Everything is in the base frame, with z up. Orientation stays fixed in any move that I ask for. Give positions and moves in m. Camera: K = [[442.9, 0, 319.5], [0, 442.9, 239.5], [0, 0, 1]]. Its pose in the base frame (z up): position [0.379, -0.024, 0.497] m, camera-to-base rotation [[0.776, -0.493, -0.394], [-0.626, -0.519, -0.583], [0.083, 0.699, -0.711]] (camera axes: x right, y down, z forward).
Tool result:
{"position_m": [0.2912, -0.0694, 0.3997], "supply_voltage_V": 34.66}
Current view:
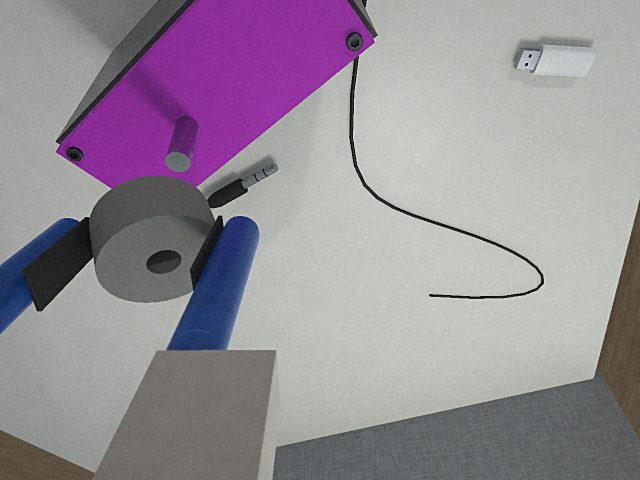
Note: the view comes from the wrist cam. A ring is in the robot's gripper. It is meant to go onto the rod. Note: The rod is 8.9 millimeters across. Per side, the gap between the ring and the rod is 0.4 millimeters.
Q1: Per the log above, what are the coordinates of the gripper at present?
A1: [0.2912, -0.0694, 0.3997]
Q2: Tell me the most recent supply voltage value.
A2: 34.66 V
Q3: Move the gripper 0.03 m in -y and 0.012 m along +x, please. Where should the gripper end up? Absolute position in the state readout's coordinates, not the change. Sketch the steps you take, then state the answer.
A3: Now at [0.2912, -0.0694, 0.3997]
Move by [0.0120, -0.0300, 0.0000]
x: 0.2912 + 0.0120 = 0.3032
y: -0.0694 - 0.0300 = -0.0994
z: 0.3997 + 0.0000 = 0.3997
So: [0.3032, -0.0994, 0.3997]
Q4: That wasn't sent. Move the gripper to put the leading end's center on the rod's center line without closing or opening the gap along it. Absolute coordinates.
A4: [0.2922, -0.0721, 0.3997]
